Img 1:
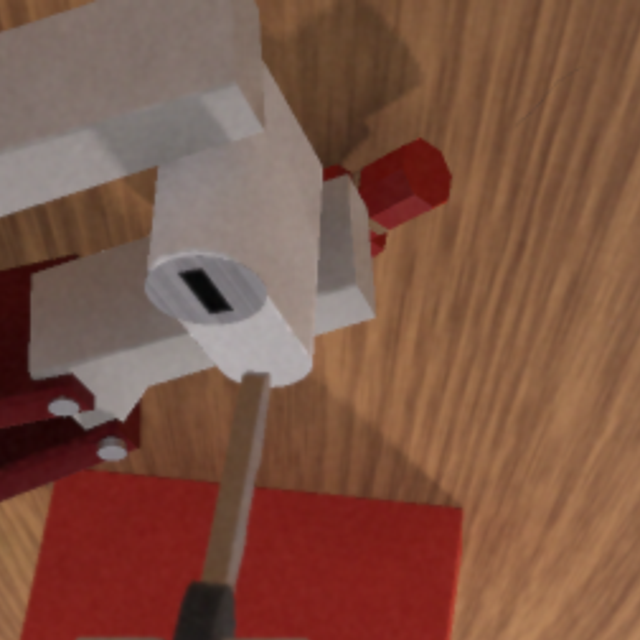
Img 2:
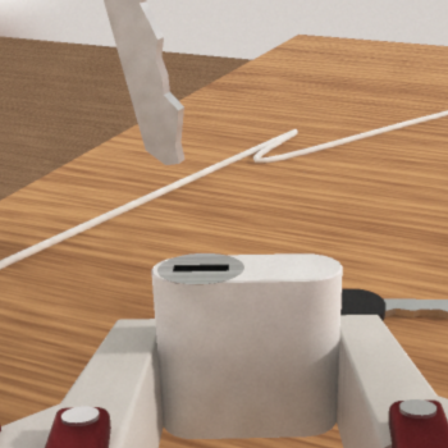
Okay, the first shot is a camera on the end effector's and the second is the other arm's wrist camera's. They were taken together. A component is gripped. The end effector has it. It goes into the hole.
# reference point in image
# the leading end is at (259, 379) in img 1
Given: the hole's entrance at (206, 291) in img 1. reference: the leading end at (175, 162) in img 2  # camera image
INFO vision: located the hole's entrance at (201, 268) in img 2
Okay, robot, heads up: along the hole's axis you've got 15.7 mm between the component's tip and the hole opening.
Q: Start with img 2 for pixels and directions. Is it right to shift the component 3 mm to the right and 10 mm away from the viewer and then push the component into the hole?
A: No. That move goes the wrong way. Swing the component's rear end 11° to the right, pivoting on its leading end. Twist it 19° anticlockwise, as seen from its rear end. Shift the component 3 mm to the right and 10 mm toward the viewer. Then slide it straight in.
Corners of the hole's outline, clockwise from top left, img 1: (176, 272), (202, 267), (234, 309), (209, 314)
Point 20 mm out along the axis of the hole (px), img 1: (193, 443)
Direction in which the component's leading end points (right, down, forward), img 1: [0.16, -0.85, 0.50]
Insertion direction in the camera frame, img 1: [0.07, -0.94, 0.35]
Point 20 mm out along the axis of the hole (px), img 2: (195, 147)
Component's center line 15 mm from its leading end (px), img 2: (151, 72)
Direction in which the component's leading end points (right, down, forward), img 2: [0.21, 0.89, 0.41]
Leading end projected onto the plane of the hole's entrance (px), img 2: (180, 249)
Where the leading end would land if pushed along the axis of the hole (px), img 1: (267, 257)
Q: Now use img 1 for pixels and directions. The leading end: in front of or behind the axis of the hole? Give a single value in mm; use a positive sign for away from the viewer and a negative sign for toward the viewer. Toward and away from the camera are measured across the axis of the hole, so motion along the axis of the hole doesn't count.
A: -8
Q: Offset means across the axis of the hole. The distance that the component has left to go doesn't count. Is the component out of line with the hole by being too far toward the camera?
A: Yes
